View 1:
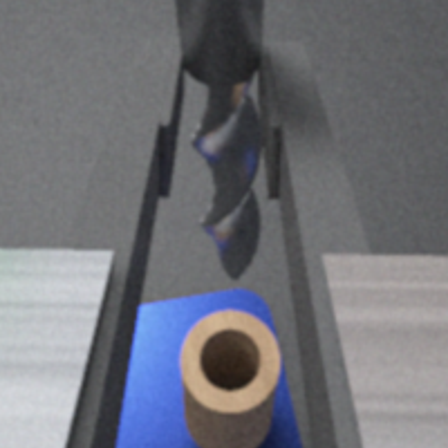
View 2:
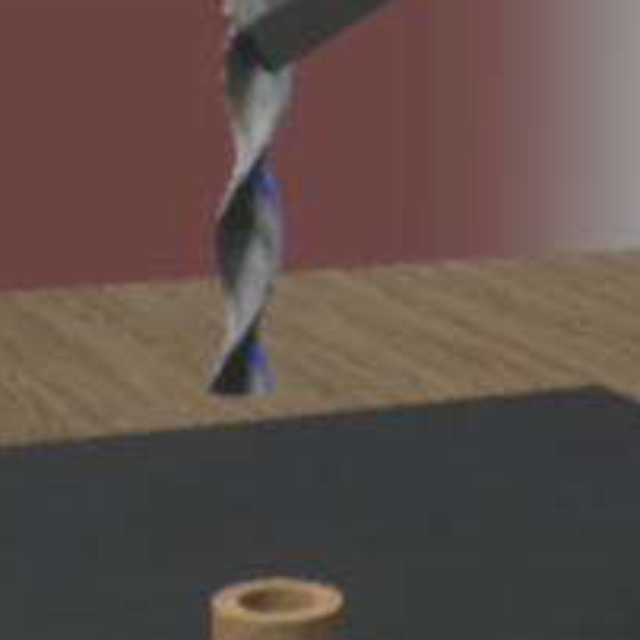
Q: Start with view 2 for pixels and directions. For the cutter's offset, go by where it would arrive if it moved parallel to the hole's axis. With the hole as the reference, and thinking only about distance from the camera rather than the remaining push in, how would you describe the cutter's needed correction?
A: Further from the camera

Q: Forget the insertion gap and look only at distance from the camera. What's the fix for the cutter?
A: Move it away from the camera.

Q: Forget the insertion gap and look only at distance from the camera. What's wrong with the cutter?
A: Too close to the camera.

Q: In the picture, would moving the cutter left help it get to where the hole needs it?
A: No

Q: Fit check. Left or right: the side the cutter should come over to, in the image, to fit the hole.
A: Right

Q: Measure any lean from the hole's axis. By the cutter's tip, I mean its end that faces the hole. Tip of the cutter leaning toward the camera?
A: No

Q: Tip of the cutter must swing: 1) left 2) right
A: 2

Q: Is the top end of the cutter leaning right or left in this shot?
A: Right.

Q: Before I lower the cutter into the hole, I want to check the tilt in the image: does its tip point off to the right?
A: No
